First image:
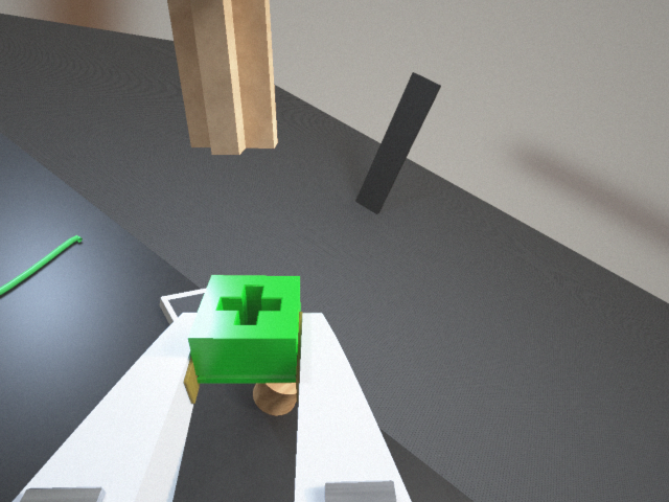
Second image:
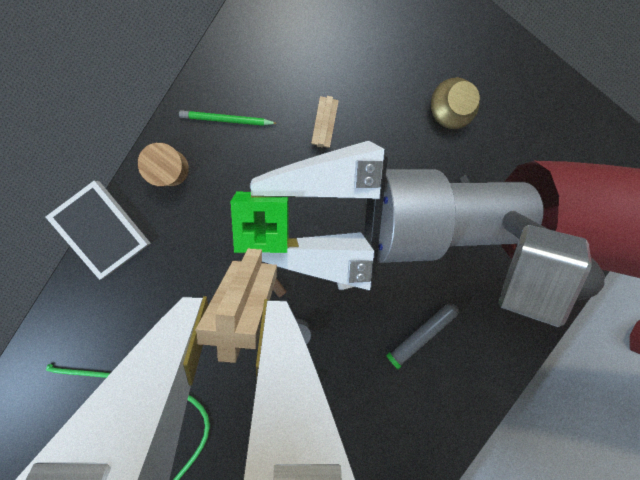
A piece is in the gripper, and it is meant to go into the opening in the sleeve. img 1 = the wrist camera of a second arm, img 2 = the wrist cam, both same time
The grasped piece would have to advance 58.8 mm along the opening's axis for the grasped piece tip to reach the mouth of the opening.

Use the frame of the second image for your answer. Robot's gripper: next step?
Swing the piece's back end 3.8° to the right and 2.9° toward the viewer, pivoting on its tip. Twist it 2.6° anticlockwise, as seen from its back end. Shift the piece 3.6 mm to the left and 2.2 mm away from the viewer. Then slide it straight in.
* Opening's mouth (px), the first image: (250, 303)
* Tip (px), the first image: (235, 145)
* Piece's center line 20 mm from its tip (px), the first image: (226, 62)
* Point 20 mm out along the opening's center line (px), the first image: (245, 257)
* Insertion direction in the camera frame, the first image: [-0.05, 0.84, 0.55]
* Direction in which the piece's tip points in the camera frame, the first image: [-0.01, 0.88, 0.48]
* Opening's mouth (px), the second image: (259, 228)
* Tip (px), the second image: (254, 268)
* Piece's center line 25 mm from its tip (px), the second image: (243, 296)
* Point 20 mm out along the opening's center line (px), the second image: (256, 240)
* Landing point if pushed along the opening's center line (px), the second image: (266, 226)
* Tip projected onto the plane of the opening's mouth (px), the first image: (251, 311)

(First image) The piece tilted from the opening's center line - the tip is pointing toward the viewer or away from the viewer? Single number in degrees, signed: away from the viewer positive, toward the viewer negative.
-4.7

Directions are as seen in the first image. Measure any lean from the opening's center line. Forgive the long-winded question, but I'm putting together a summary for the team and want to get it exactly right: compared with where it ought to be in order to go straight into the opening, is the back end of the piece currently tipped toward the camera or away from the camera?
Away
